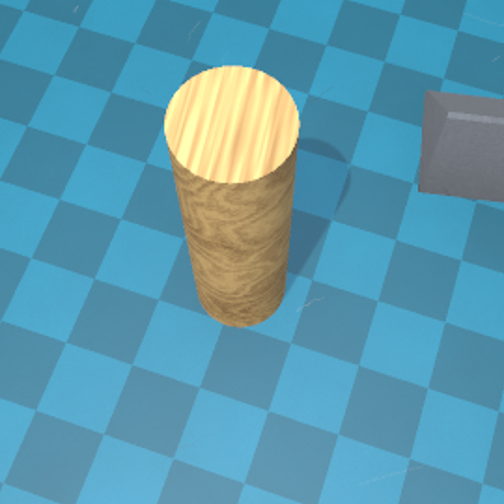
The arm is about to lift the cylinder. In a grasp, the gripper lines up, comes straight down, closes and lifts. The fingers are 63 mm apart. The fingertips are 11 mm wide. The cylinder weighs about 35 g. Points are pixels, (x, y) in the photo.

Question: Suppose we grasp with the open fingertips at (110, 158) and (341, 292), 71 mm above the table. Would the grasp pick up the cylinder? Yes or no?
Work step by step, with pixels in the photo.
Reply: Way in: clear.
The fingers overlap it by 29 mm from their tips.
Width at the pads: 27 mm
Once gripped, the pads press on it head-on.
Weight: about 35 g
Center of mass: (237, 220), 10 mm horizontally from the middle of where it's gripped
The pads can hold that.
Answer: Yes
